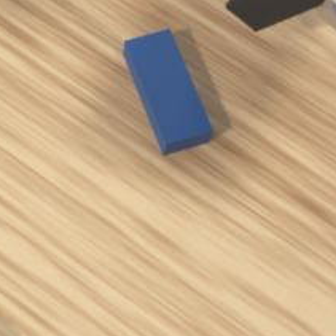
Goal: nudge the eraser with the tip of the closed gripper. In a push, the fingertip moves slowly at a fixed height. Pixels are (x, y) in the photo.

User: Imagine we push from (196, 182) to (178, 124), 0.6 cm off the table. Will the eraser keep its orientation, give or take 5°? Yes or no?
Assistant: Yes

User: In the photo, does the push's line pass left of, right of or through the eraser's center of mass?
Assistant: Through it

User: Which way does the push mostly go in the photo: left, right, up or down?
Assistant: up
